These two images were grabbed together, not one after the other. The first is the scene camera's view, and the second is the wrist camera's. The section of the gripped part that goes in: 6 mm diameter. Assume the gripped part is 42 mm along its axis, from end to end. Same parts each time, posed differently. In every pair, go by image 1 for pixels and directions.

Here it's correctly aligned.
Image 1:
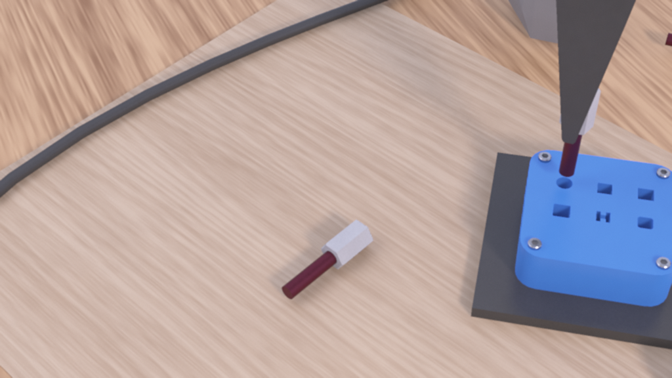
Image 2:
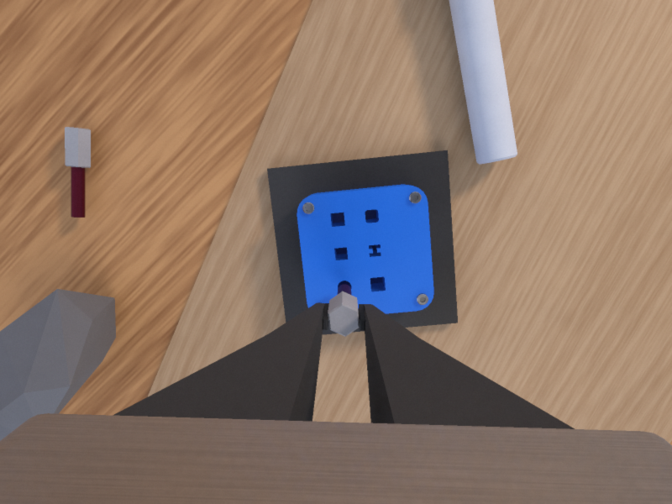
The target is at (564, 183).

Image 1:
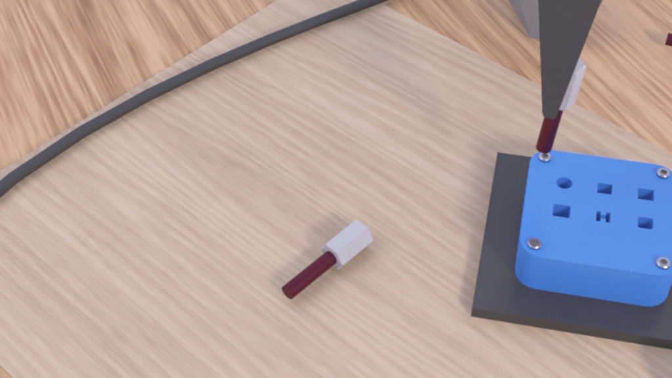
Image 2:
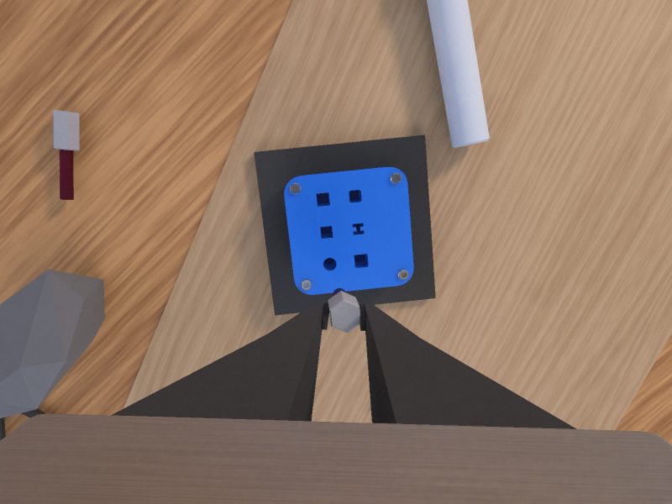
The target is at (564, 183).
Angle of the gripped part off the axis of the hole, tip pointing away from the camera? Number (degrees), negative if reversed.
1
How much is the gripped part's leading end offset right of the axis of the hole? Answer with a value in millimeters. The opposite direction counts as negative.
-10.0
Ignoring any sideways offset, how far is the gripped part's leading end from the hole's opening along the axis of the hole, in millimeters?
19.6 mm

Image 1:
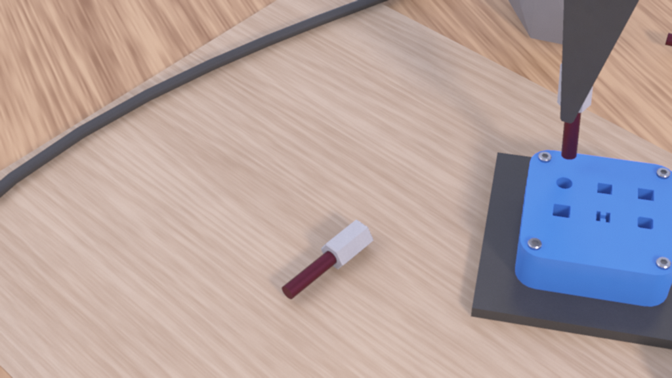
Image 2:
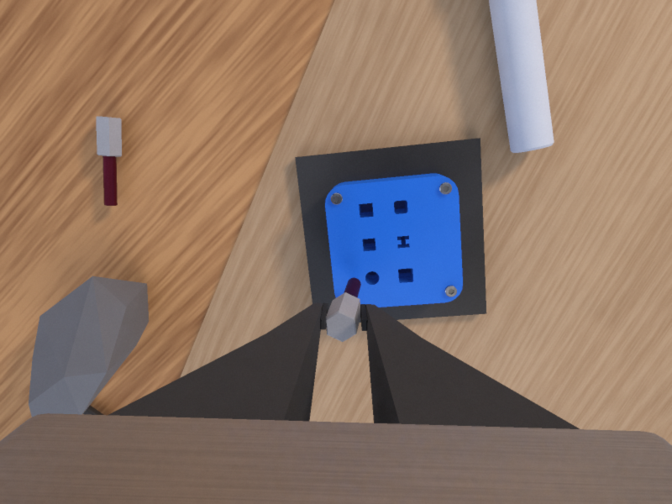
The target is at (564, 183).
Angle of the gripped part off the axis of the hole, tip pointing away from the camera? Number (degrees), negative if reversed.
-4
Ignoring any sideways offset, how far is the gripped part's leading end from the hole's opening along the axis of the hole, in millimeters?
7.7 mm

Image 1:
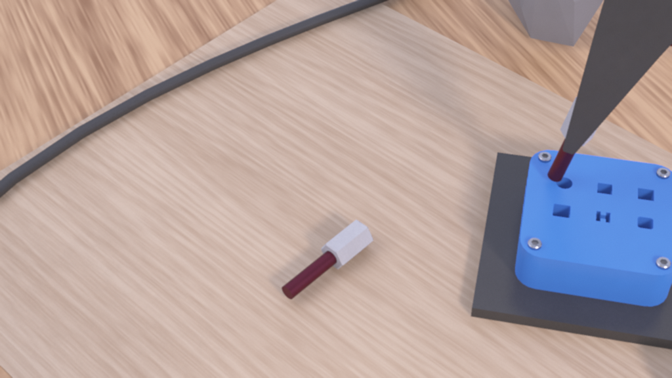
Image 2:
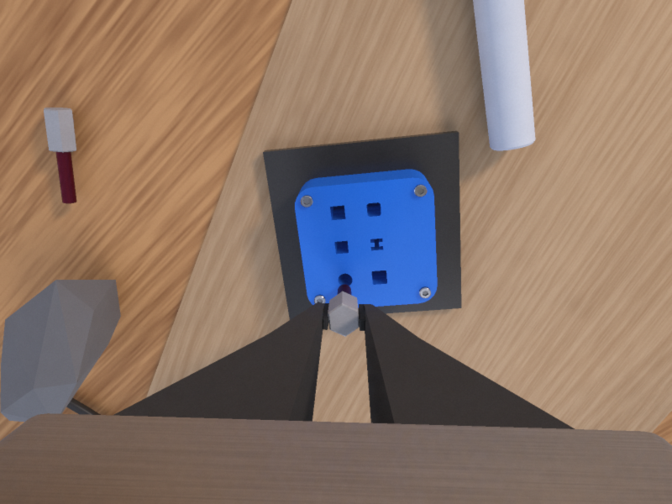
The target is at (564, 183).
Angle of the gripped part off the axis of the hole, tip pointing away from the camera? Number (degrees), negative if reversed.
2
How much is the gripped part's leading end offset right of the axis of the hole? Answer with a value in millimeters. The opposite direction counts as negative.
-4.0
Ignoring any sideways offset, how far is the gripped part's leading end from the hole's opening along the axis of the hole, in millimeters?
2.4 mm

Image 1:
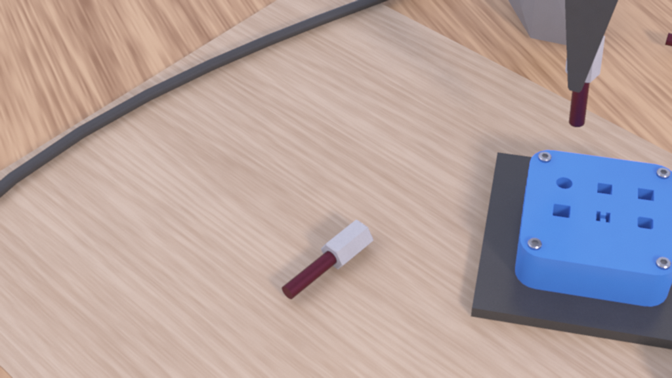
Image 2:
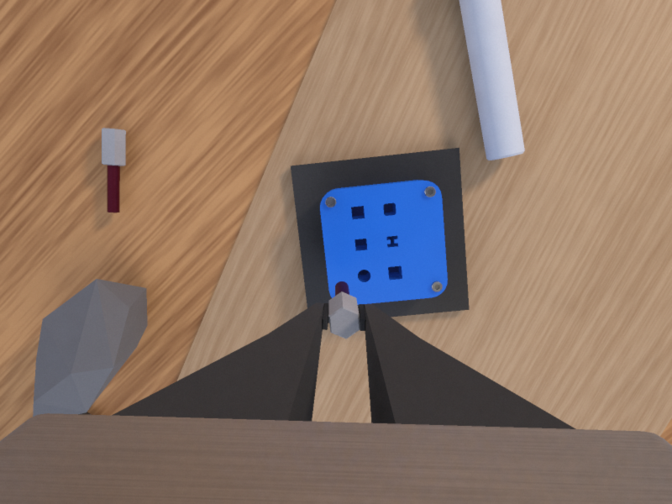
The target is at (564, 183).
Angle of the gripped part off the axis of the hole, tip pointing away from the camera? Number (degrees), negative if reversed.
2
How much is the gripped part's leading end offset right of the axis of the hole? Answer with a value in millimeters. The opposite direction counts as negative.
0.1
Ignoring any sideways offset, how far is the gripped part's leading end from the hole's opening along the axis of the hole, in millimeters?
22.7 mm
